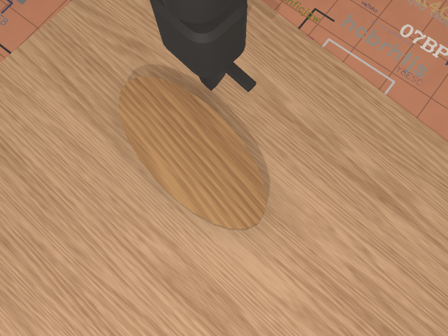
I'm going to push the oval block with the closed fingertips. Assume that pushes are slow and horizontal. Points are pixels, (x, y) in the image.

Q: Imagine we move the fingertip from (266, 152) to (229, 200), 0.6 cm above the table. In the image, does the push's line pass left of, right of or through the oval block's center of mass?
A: Right of it

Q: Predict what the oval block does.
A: It slides, and turns clockwise by about 25° (seen from above).
